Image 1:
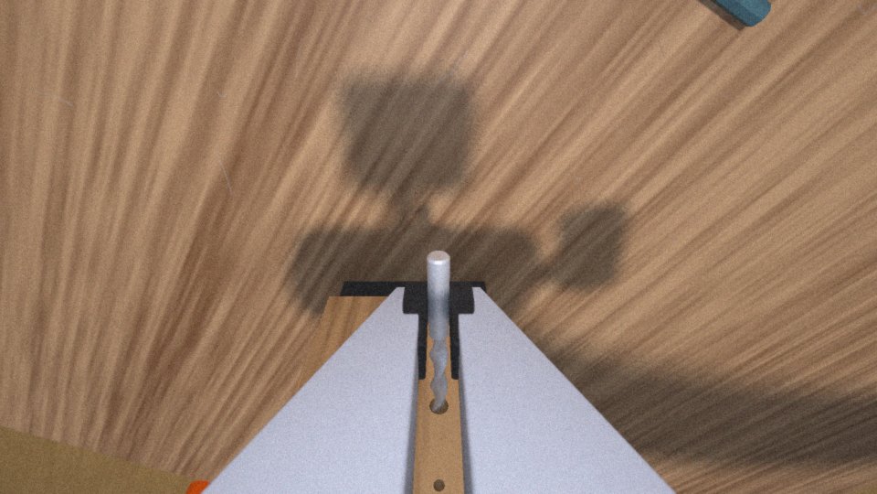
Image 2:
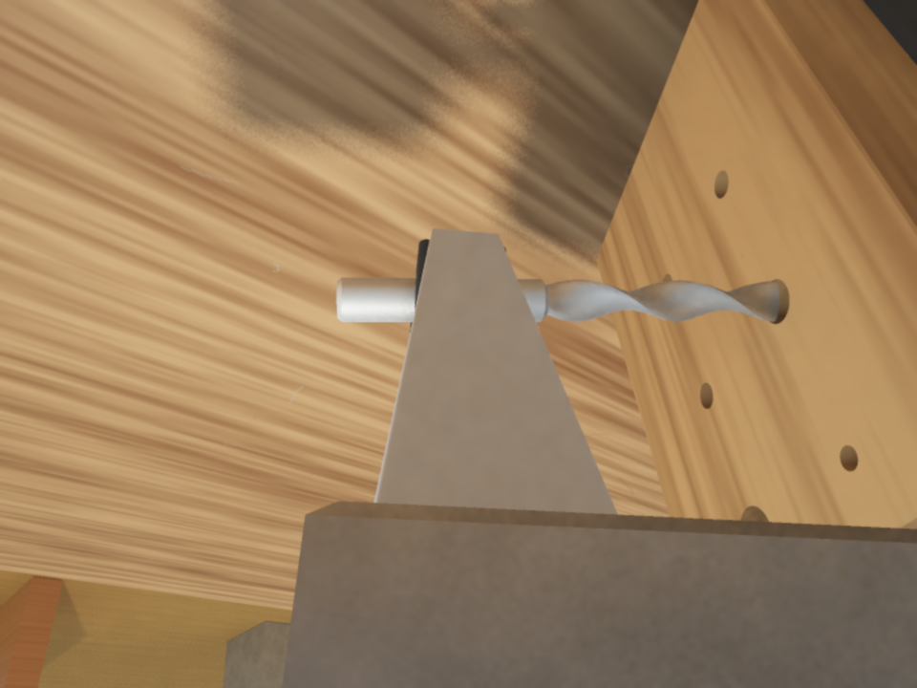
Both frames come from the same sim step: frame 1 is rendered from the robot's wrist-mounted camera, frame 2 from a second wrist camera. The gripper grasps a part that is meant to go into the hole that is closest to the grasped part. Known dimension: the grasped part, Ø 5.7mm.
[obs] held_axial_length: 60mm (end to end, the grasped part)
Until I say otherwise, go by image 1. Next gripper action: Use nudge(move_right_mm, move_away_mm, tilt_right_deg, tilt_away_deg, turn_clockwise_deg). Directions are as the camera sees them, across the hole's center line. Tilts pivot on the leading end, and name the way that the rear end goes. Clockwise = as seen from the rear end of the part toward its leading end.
nudge(0.1, -0.1, 0, 0, 0)
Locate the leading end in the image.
[438, 405]
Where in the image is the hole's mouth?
[438, 405]
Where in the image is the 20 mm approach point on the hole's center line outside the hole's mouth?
[439, 365]
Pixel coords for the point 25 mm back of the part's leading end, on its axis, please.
[438, 353]
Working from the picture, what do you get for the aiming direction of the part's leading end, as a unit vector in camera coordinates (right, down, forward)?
[0.00, 0.84, 0.55]
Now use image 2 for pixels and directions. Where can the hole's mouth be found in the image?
[775, 301]
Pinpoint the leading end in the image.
[774, 301]
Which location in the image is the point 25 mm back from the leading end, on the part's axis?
[601, 300]
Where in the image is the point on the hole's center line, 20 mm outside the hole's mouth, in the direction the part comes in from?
[638, 301]
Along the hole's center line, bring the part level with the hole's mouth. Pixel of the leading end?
[775, 301]
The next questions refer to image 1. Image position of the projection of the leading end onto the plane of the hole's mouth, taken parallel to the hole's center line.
[438, 405]
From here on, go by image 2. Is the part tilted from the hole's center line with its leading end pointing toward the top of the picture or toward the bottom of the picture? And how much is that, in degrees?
0 degrees
